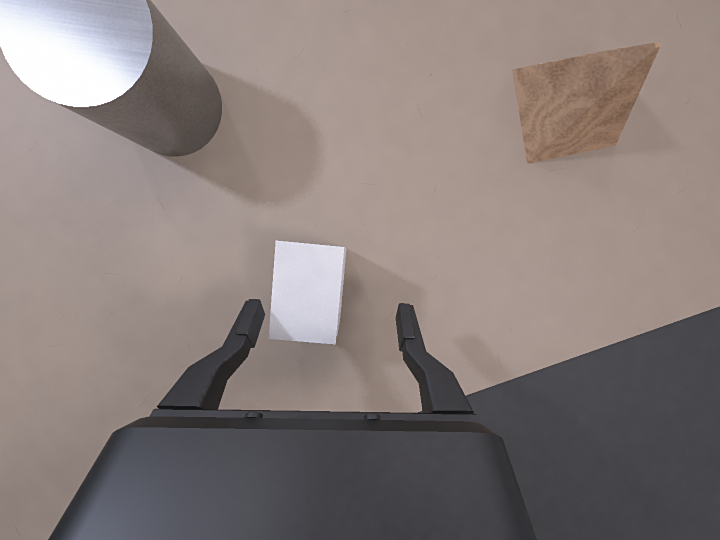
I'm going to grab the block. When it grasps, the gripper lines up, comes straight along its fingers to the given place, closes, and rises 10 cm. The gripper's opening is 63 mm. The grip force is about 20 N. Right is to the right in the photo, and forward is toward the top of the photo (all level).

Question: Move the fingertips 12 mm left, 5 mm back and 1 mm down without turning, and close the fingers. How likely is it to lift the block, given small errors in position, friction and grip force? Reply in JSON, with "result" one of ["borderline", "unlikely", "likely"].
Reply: {"result": "likely"}

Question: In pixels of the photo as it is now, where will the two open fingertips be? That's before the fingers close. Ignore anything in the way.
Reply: (237, 317) and (370, 321)
